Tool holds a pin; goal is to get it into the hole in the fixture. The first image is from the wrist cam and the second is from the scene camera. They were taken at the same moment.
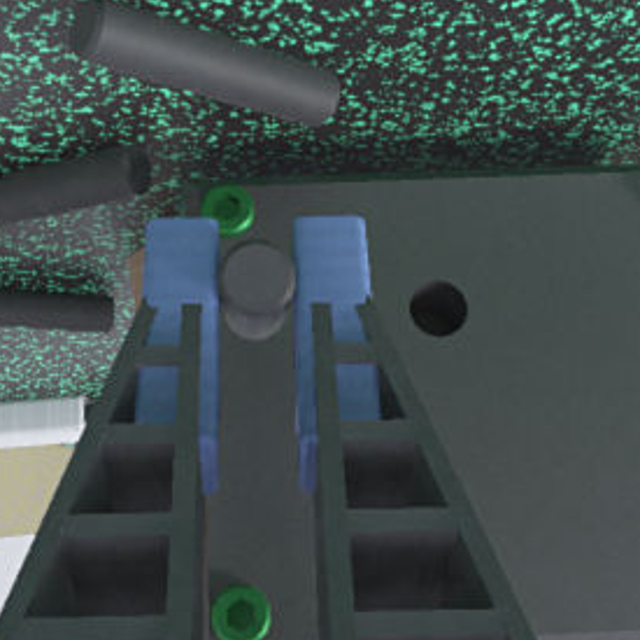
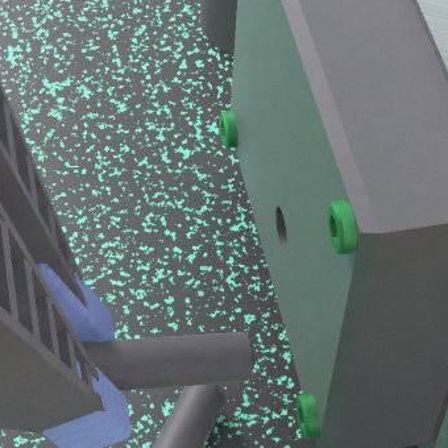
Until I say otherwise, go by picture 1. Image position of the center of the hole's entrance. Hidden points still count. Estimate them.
(438, 308)
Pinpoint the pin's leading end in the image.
(255, 309)
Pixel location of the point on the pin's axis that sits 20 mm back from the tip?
(256, 291)
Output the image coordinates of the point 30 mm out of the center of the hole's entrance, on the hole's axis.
(478, 225)
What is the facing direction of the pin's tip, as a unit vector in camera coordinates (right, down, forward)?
[-0.03, 0.12, 0.99]
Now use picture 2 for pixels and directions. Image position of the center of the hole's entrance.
(281, 228)
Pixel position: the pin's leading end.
(247, 356)
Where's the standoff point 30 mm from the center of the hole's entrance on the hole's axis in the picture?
(94, 257)
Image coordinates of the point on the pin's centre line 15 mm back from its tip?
(147, 363)
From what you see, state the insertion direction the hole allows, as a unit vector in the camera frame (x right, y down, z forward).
[0.97, -0.12, 0.21]
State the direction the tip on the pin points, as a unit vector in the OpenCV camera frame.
[0.94, 0.01, 0.35]
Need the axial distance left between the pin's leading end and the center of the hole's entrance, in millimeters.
10.8
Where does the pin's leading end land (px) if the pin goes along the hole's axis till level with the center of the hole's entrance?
(318, 344)
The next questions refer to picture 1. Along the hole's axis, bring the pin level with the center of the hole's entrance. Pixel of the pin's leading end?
(255, 333)
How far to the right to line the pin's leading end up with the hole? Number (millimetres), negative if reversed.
21.3
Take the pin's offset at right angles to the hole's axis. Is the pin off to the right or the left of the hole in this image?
The left
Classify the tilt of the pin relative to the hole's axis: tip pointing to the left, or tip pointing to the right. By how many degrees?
3 degrees left
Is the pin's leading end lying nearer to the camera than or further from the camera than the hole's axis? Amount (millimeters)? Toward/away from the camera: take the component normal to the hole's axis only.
8.7 mm nearer
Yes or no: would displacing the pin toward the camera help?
No
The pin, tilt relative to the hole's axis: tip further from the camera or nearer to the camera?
Further
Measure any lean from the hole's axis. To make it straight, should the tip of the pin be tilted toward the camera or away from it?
The tip should be tilted 11° toward the camera.
